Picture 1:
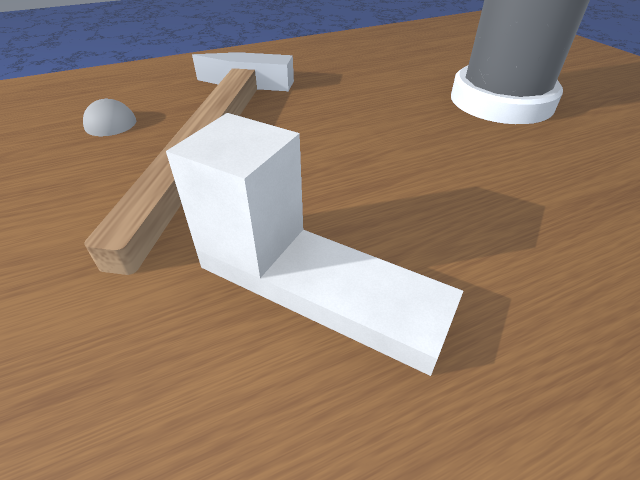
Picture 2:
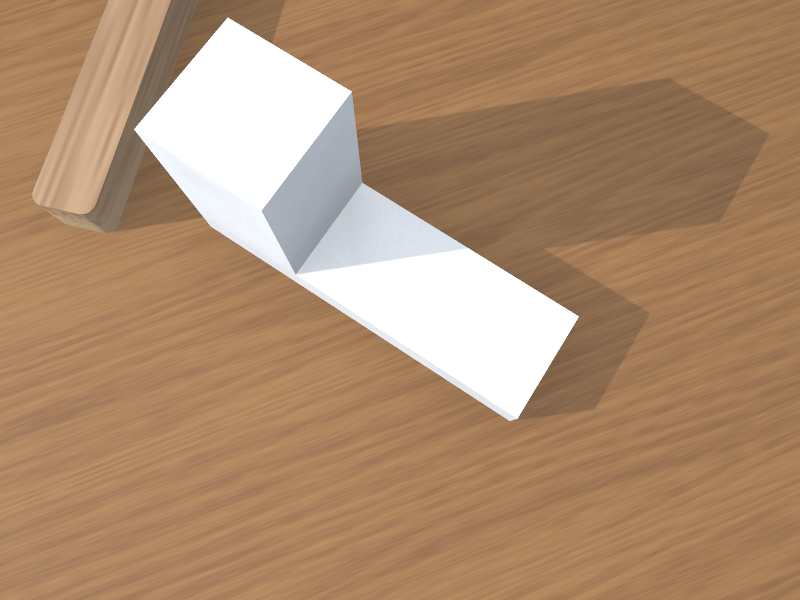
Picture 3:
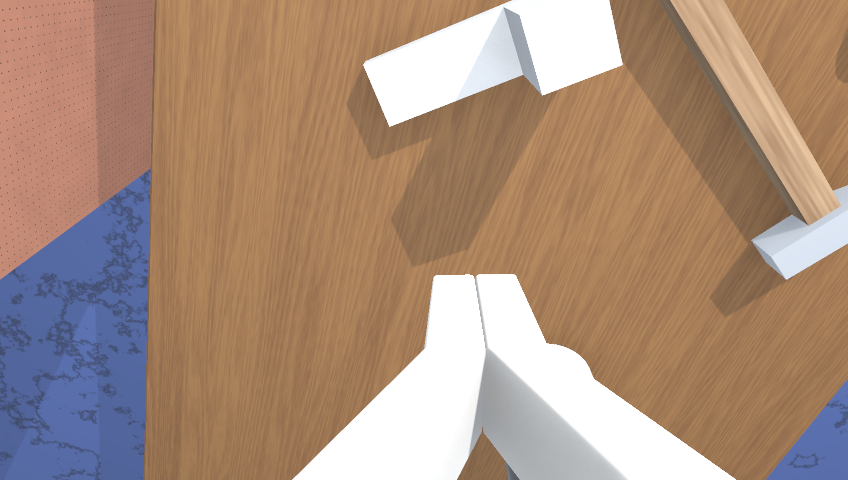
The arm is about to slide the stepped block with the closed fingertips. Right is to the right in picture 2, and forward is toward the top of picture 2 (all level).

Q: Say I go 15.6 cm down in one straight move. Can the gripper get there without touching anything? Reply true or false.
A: true
